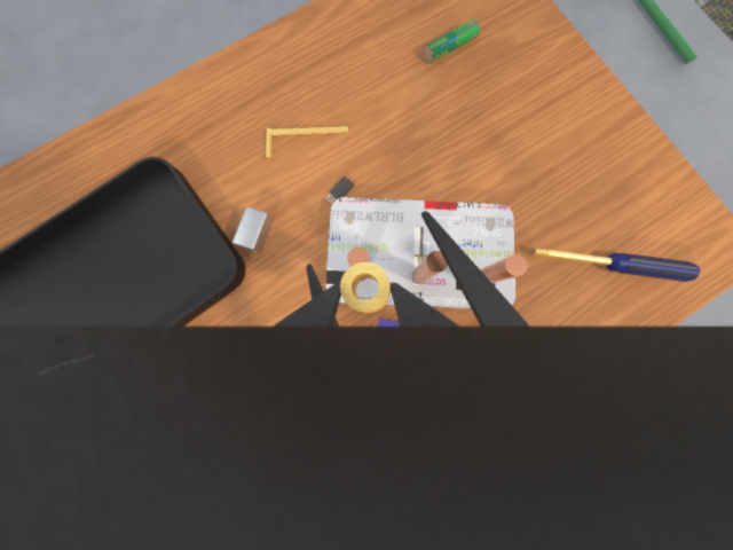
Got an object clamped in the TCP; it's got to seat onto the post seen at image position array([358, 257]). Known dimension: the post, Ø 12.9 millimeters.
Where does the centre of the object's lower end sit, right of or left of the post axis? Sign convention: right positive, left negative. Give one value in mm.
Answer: +5.8

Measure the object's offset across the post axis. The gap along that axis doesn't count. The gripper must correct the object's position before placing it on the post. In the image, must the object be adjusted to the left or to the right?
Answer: To the left

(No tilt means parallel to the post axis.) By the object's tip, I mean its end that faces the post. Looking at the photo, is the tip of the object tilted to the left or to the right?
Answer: To the right.

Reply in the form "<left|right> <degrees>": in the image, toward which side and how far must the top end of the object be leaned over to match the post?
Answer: right 5

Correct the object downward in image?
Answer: No

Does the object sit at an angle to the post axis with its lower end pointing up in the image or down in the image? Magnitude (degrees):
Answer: 0°

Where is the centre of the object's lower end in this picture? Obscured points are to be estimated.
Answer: (368, 290)

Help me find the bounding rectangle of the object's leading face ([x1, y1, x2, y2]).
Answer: [346, 268, 390, 312]

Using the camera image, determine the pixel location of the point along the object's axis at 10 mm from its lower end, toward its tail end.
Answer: (366, 288)

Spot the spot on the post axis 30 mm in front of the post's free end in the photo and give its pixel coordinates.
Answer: (356, 245)

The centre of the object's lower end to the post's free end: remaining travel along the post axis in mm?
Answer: Hard to tell from nearly end-on: probably 0 to 8 mm. A side view would help.

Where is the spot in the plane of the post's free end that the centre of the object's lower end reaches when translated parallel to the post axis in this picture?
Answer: (368, 291)

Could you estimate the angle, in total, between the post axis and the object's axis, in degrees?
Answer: 5
